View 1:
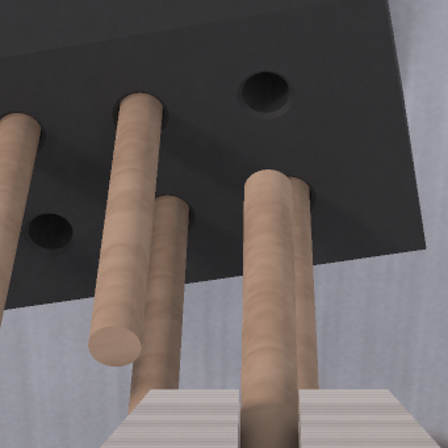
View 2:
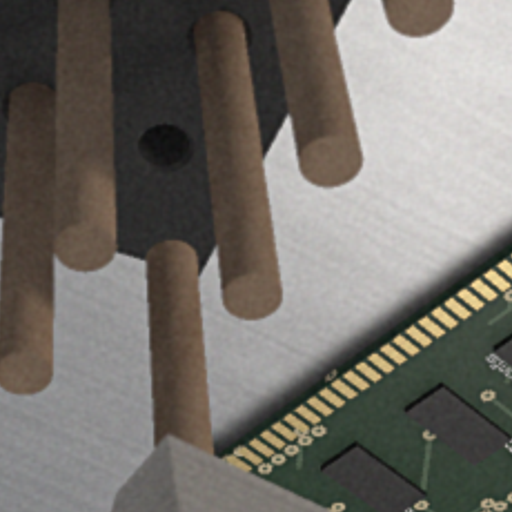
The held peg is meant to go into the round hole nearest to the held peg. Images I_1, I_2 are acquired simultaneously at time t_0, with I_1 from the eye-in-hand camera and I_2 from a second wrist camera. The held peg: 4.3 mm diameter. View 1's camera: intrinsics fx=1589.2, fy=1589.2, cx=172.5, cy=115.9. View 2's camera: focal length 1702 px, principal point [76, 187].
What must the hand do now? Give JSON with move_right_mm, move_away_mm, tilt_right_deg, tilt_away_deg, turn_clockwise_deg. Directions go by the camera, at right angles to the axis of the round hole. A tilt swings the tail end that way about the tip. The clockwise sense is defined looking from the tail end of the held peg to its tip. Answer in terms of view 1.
{"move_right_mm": -0.1, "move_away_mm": 0.0, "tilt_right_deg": 0, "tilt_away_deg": 0, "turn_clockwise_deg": 0}
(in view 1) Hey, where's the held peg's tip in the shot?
[268, 189]
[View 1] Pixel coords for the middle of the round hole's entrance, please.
[265, 95]
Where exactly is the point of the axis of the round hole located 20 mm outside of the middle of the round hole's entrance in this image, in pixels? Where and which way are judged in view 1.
[267, 216]
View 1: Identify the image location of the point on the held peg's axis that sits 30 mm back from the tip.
[269, 427]
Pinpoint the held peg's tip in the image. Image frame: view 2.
[171, 260]
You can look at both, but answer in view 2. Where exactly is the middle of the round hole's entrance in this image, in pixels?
[163, 148]
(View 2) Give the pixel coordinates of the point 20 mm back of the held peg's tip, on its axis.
[182, 430]
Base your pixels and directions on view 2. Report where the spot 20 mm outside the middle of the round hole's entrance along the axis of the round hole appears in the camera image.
[174, 291]
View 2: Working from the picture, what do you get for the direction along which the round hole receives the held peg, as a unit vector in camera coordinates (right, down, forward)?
[0.00, -0.60, 0.80]
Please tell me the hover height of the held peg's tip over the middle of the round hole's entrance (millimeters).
15.9 mm
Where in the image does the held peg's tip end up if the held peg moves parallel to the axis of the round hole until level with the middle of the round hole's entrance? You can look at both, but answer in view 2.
[163, 149]
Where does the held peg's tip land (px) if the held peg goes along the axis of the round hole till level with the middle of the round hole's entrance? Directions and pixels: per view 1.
[267, 95]
